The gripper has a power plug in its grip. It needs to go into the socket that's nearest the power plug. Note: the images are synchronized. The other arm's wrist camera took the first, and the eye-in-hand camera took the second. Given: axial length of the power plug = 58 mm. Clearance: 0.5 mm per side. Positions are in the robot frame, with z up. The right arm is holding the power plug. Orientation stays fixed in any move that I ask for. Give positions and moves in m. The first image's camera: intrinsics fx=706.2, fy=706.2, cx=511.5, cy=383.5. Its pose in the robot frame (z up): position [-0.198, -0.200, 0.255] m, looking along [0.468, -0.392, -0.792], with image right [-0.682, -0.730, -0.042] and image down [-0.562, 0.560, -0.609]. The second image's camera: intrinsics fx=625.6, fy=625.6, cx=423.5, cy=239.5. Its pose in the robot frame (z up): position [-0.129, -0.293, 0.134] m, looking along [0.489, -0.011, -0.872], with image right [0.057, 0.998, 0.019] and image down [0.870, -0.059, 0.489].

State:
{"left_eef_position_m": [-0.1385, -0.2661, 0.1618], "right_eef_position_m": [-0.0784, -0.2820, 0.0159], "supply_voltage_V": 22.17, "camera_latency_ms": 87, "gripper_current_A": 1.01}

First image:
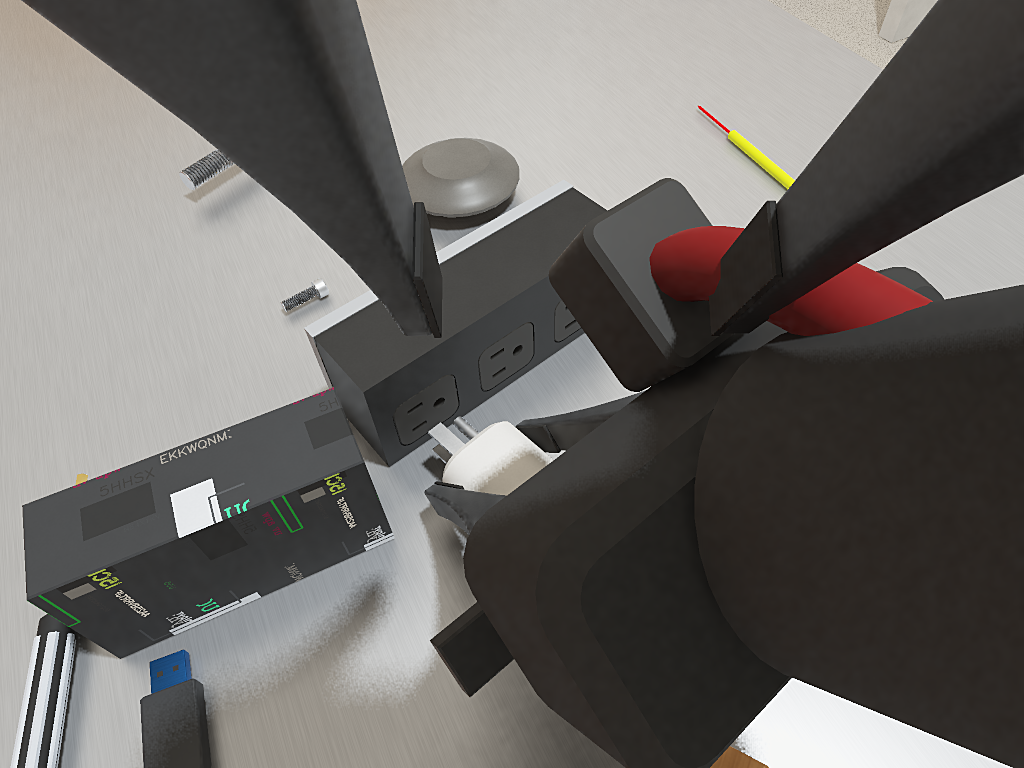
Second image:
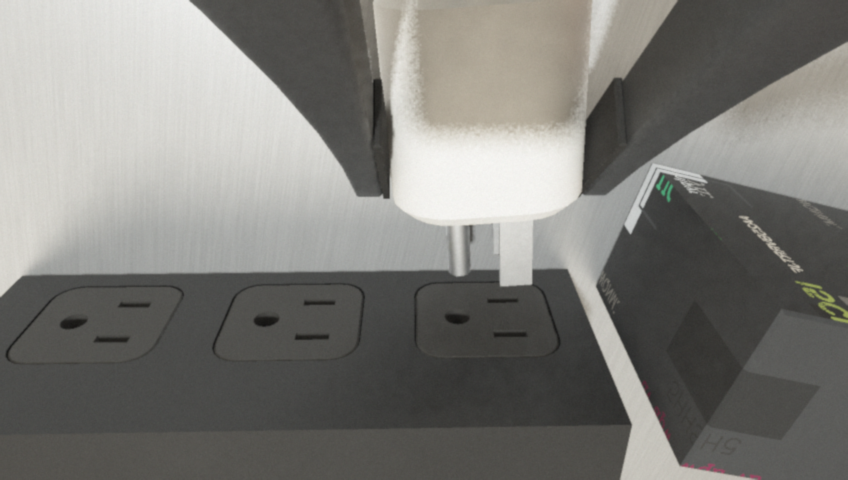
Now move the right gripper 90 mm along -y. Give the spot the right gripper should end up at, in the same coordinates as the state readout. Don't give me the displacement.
[-0.0784, -0.3720, 0.0159]

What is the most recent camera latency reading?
87 ms

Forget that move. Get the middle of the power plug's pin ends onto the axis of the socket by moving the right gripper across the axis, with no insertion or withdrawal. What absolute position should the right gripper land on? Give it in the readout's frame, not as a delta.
[-0.0784, -0.2821, 0.0149]
